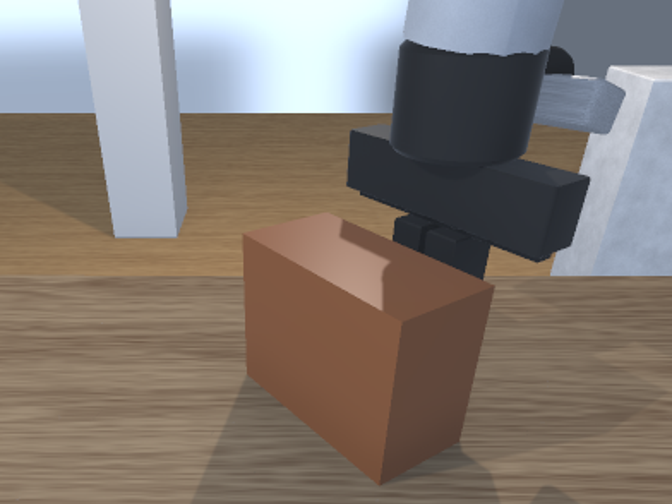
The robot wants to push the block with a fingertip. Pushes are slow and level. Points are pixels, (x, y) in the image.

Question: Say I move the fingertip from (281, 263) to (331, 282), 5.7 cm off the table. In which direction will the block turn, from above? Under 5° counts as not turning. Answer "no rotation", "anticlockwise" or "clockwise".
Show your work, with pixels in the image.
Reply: In the image, it goes mostly right.
The center of mass is at (350, 337). Projected to the push's height, it's at (351, 322).
The push's line passes above the center of mass.
Pushing right, above the center of mass, turns it clockwise.
Answer: clockwise
